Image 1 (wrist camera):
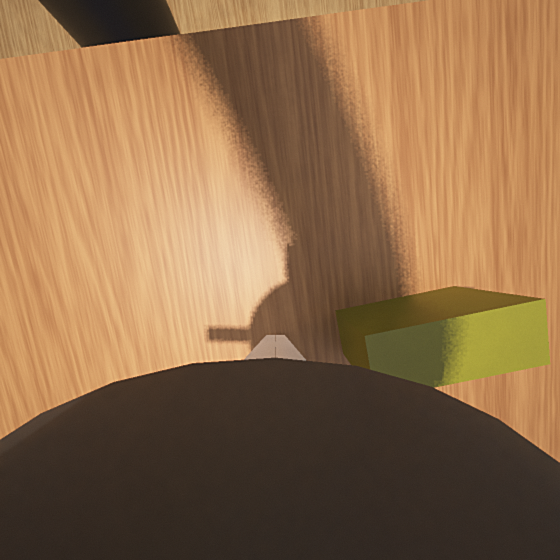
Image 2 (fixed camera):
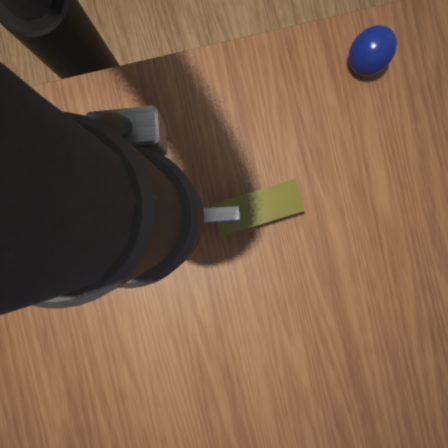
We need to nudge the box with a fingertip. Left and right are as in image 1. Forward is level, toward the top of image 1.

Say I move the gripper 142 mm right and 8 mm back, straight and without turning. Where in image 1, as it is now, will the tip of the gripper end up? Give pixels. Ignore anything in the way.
[498, 351]

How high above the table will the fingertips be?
23 mm

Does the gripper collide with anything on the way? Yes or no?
Yes
